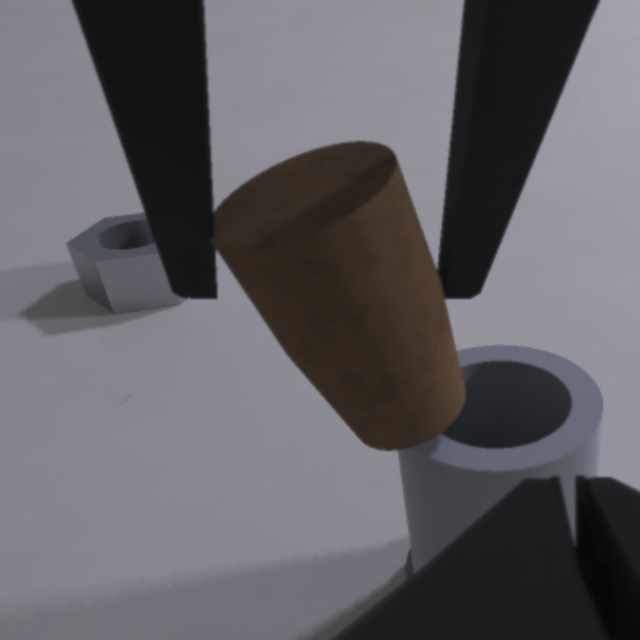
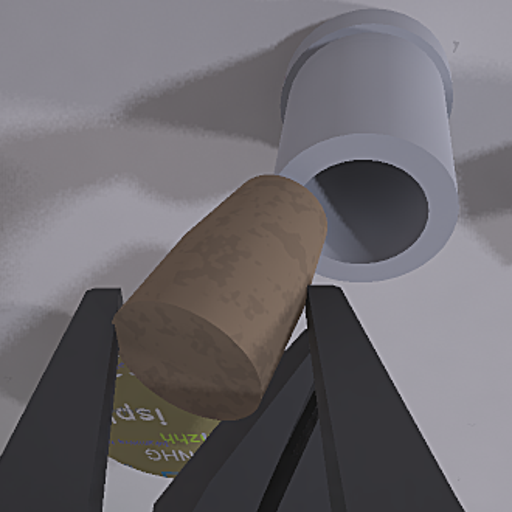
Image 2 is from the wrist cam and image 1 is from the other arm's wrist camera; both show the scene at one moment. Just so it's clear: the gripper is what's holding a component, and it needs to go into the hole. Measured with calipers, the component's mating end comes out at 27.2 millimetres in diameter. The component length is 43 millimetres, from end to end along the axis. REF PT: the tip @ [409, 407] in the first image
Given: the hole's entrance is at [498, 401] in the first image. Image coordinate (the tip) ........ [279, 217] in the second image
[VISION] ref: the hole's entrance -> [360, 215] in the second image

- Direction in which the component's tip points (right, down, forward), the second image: [0.44, -0.67, 0.61]
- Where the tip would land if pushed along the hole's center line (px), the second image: [281, 208]
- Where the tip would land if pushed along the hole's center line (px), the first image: [411, 420]
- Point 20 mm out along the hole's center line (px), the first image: [495, 307]

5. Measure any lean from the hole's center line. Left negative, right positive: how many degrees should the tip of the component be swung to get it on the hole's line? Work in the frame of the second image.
-16°
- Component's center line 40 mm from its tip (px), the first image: [311, 211]
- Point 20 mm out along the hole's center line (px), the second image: [357, 281]
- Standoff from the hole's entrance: 3.0 mm

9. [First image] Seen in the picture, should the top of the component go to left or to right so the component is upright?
right

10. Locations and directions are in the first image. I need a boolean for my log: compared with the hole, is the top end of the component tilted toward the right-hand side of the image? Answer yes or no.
no

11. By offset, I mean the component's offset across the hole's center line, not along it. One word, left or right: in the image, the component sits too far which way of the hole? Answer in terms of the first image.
left
